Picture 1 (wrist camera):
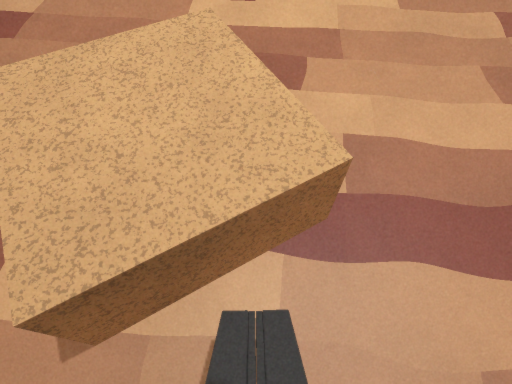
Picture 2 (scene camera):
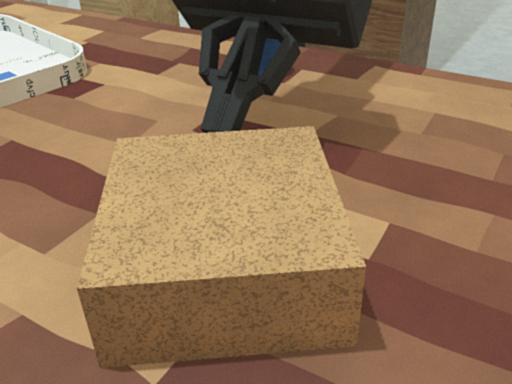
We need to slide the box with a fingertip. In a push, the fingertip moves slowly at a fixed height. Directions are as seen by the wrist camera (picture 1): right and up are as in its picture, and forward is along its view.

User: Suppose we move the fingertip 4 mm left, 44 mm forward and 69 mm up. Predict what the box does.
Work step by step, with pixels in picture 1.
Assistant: The push goes from [255, 327] to [248, 142].
In picture 1, it goes mostly up.
The center of mass is at [162, 148]. Projected to the push's height, it's at [158, 140].
The push's line passes right of the center of mass.
Pushing up, right of the center of mass, turns it counterclockwise.
Answer: It slides, and turns counterclockwise by about 25° (seen from above).
